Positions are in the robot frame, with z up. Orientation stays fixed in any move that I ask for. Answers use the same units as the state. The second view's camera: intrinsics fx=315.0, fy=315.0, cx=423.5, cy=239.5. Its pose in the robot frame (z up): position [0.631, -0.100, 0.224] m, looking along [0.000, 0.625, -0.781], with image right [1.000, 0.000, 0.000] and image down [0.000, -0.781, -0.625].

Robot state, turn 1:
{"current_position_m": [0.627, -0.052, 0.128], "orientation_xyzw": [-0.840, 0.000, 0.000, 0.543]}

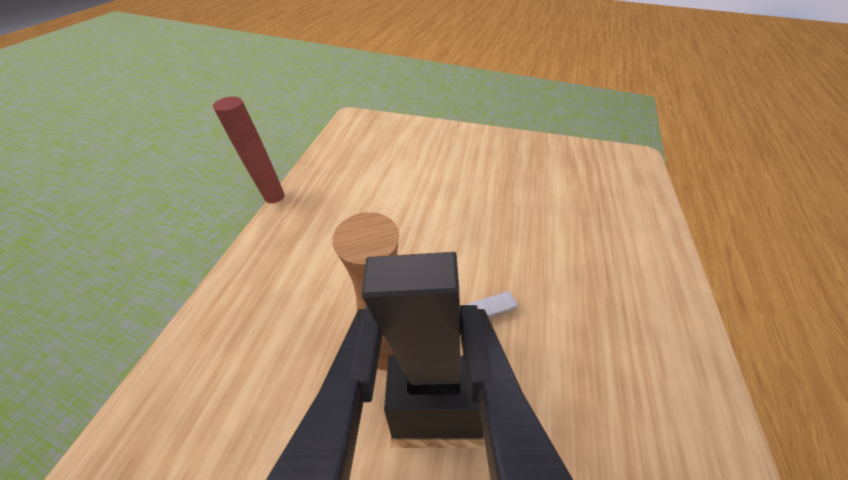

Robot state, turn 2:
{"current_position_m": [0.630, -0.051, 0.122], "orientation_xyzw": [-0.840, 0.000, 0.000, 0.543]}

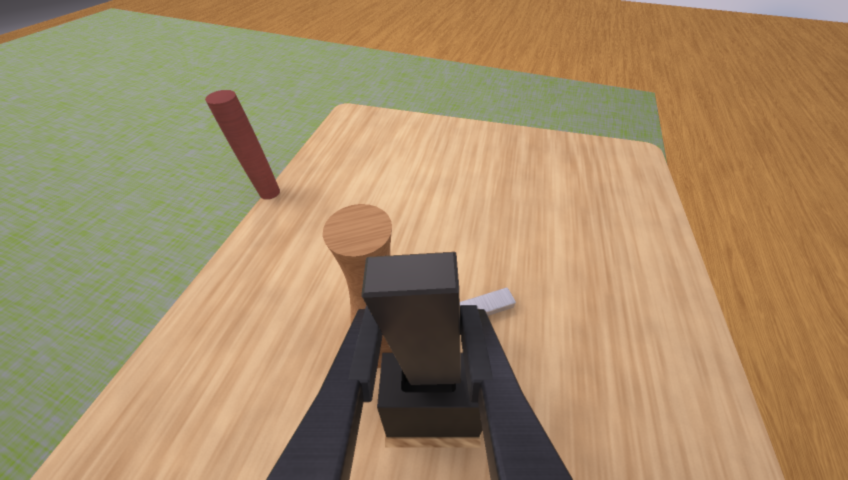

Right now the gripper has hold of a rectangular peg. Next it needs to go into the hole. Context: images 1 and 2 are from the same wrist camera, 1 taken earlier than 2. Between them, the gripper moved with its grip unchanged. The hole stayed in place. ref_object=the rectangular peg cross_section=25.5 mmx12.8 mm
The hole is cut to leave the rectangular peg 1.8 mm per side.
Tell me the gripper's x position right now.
0.630
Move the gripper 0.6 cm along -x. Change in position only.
[-0.006, 0.000, 0.000]
